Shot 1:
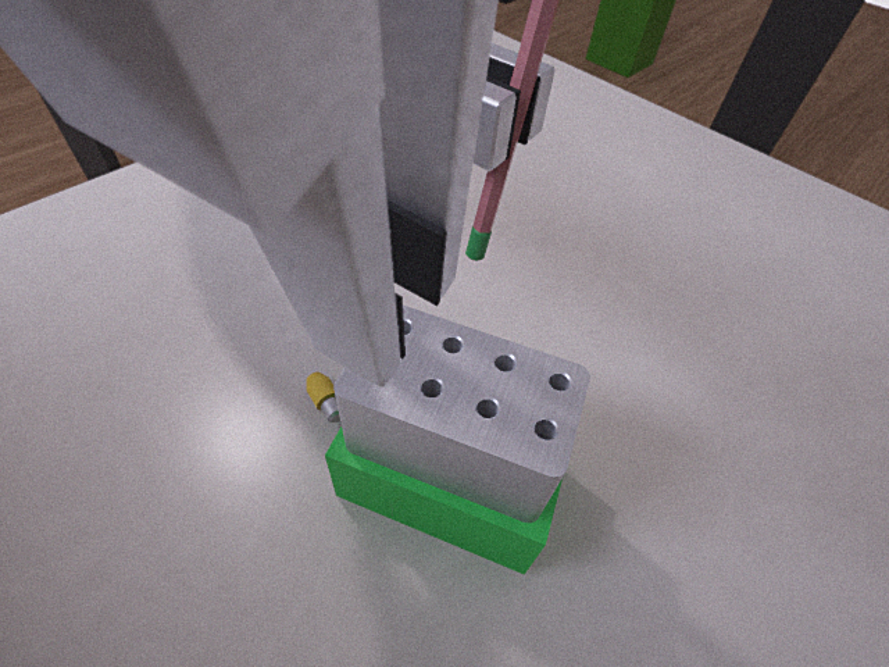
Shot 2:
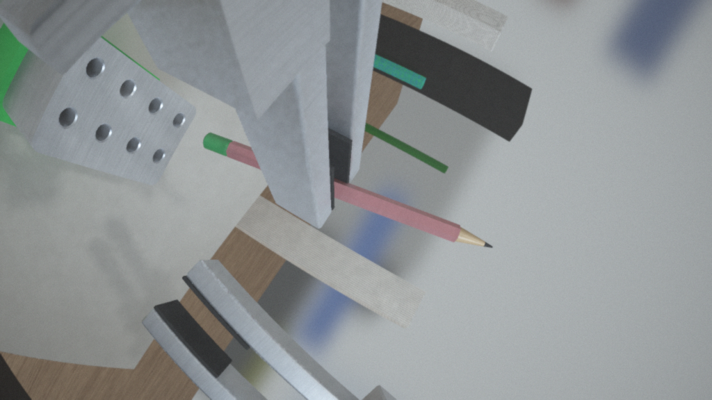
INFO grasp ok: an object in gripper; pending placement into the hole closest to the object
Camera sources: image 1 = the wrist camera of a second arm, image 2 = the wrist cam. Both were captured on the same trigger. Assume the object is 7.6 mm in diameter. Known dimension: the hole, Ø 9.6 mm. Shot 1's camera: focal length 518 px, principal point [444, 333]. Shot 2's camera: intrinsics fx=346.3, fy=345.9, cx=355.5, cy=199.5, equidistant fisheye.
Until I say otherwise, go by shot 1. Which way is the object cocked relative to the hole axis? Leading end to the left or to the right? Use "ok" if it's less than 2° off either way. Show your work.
Leading end at [474, 256]
50 mm back along its center line: [509, 130]
If it were straight, that would be at [491, 137]
The difference has a component of 17.7 px to the right
At about 3.19 px/mm, that's 17.7 / 3.19 = 5.5 mm
Its rear end leans asin(5.5 / 50) = 6° that way, so its leading end points to the left
So: left
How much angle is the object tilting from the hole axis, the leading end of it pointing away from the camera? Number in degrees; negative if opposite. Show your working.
Leading end at [474, 256]
50 mm back along its center line: [509, 130]
If it were straight, that would be at [491, 137]
The difference has a component of 11.4 px further from the camera
At about 1.72 px/mm, that's 11.4 / 1.72 = 6.6 mm
Its rear end leans asin(6.6 / 50) = 8° that way, so its leading end points nearer to the camera
So: -8
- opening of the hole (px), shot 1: [452, 344]
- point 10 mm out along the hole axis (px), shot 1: [454, 331]
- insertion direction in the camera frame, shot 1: [-0.06, 0.62, 0.78]
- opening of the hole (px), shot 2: [128, 88]
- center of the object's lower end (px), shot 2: [206, 139]
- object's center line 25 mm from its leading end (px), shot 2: [253, 157]
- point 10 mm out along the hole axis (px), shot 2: [138, 95]
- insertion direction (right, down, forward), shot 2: [-0.86, -0.48, 0.14]
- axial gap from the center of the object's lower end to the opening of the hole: 60.5 mm
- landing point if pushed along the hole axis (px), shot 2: [132, 94]
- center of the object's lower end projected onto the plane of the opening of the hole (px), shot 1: [461, 349]
